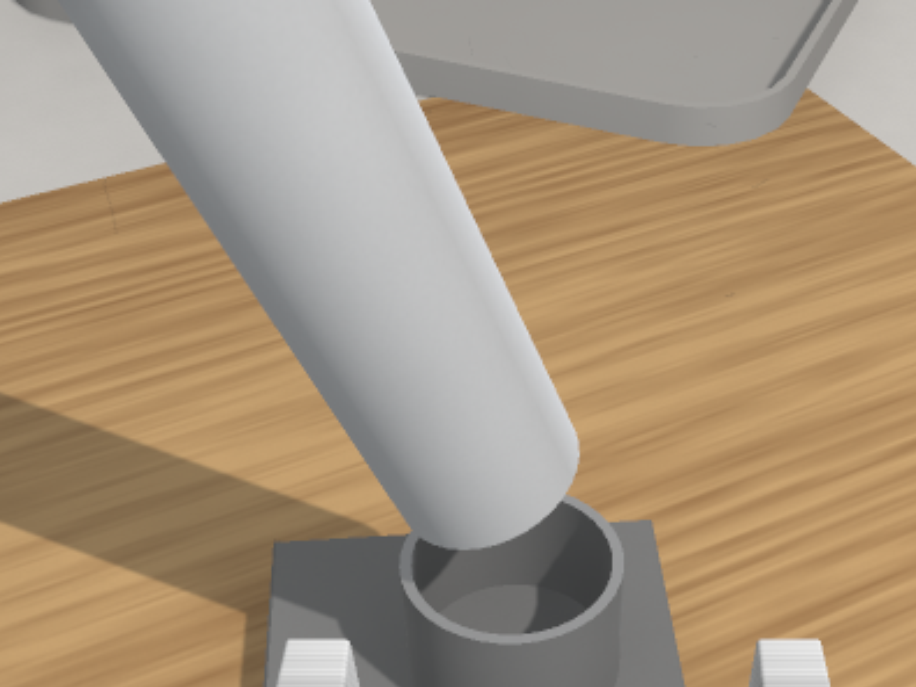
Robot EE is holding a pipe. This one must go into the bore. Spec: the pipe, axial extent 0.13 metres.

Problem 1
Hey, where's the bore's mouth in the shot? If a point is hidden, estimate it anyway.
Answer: (512, 560)

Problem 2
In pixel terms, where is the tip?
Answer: (487, 471)

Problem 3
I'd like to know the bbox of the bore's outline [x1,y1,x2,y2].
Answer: [411, 492, 612, 634]

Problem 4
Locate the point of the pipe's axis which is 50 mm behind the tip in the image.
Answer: (324, 184)

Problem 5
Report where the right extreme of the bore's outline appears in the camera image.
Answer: (612, 556)

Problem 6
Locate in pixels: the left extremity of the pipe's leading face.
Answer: (399, 493)

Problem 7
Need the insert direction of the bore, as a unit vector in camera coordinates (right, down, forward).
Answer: [-0.01, 0.71, 0.70]

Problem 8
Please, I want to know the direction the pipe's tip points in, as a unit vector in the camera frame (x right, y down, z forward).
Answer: [0.31, 0.57, 0.76]

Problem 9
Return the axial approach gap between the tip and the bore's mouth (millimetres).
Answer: 17.5 mm

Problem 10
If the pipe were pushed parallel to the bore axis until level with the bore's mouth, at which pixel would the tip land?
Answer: (491, 563)

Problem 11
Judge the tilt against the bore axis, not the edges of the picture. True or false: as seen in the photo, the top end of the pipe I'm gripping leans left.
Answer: True

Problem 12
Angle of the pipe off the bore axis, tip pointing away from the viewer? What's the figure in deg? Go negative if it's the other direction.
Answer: 7.6

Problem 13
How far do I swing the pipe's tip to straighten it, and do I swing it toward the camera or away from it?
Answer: 7.6°, toward the camera

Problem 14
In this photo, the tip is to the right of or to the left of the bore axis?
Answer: Left

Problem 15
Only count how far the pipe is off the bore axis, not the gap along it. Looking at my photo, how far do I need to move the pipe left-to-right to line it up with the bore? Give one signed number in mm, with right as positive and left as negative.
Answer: +2.9 mm

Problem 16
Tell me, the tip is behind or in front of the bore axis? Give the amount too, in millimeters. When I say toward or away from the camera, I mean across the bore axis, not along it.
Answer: In front, 0.6 mm
